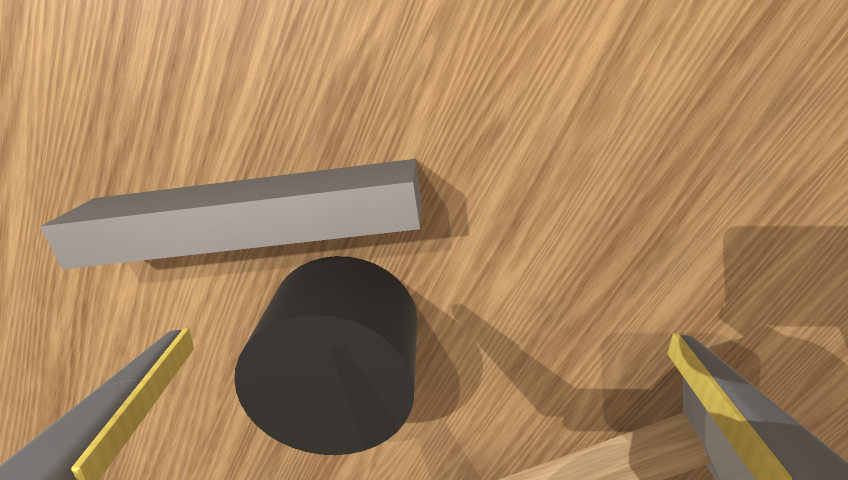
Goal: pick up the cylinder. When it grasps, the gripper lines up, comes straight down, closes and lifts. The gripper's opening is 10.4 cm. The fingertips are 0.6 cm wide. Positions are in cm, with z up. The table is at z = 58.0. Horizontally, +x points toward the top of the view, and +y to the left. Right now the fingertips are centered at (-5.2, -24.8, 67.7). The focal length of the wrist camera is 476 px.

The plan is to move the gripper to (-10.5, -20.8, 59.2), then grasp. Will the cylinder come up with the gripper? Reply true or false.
true

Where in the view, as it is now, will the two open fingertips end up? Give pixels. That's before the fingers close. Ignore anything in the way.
(215, 316) and (457, 318)

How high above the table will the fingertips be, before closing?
1.2 cm

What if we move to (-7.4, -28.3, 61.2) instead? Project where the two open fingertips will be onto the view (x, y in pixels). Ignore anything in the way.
(382, 277) and (671, 280)

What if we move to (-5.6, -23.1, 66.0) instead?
(158, 308) and (565, 312)
